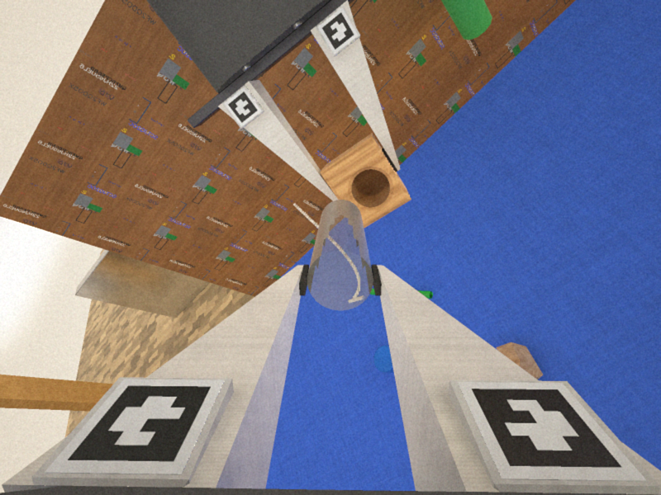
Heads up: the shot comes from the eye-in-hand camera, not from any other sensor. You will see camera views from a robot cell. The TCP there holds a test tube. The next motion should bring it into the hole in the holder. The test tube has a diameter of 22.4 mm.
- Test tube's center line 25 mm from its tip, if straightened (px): (337, 233)
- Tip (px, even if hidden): (341, 219)
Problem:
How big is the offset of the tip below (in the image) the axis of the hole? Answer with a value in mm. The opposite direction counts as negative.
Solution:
11.1
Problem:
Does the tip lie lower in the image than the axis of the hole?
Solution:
Yes
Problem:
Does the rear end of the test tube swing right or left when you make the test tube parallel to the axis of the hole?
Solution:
Left
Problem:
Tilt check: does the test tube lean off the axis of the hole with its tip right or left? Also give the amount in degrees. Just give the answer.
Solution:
4° left
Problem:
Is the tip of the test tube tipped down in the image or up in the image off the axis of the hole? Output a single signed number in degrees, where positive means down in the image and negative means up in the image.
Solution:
1
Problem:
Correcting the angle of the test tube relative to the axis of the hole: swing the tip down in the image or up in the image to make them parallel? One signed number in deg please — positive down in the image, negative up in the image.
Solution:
-1
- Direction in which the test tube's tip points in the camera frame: [0.03, -0.32, 0.95]
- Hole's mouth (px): (370, 189)
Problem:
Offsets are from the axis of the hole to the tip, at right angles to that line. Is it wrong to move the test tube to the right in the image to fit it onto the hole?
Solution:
No
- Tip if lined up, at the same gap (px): (370, 200)
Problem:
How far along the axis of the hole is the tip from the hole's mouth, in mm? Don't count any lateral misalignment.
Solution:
Unclear from nearly end-on: roughly 25 to 48 mm. A side view would help.
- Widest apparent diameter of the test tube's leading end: 37 px
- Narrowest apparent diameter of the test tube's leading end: 35 px
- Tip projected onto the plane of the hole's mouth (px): (344, 206)
